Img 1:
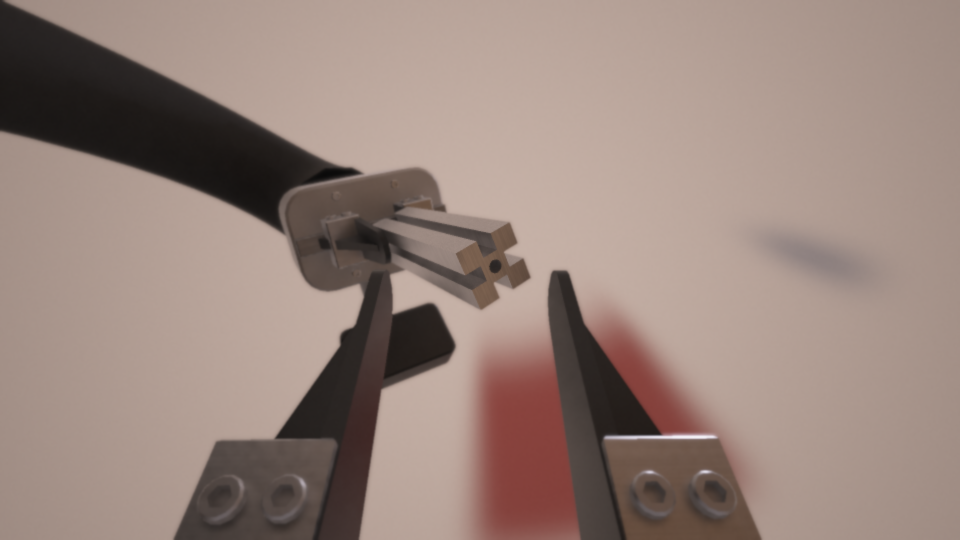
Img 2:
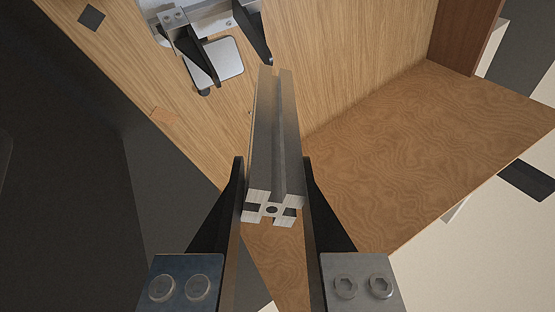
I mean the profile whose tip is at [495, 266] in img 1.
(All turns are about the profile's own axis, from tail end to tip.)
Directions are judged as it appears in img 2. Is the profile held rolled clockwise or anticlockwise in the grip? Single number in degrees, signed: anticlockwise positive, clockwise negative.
-13.4
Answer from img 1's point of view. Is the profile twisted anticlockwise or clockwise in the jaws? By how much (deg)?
Anticlockwise, 13.4°
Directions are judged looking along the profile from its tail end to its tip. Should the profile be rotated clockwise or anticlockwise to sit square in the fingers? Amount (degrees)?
Anticlockwise, 13.4°
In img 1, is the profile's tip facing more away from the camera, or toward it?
Toward
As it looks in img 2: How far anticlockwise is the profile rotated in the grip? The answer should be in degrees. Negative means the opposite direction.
-13.4
